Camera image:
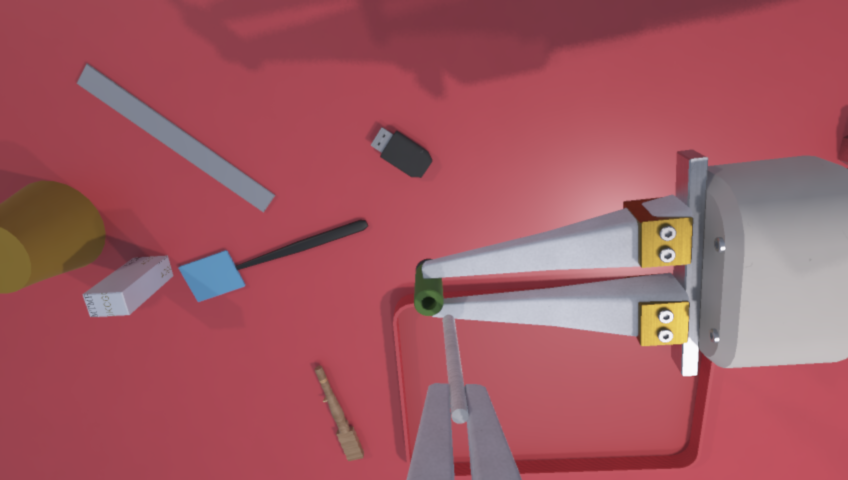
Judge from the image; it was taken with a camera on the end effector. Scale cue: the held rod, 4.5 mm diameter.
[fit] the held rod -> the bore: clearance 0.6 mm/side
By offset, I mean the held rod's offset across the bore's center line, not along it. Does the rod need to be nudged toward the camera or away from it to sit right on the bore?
Toward it
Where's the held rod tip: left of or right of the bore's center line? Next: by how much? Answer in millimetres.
7.1 mm right
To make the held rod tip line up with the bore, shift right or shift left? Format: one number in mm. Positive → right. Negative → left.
-7.1
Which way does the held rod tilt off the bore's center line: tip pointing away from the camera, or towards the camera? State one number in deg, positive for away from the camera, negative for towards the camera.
5
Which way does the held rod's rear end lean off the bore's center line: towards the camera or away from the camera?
Towards
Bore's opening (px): [428, 303]
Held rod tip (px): [448, 320]
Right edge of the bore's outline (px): [436, 303]
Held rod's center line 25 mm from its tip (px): [452, 352]
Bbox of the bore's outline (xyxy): [421, 296, 436, 310]
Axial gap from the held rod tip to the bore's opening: 3.0 mm
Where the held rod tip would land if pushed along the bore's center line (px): [448, 316]
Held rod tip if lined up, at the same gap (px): [428, 307]
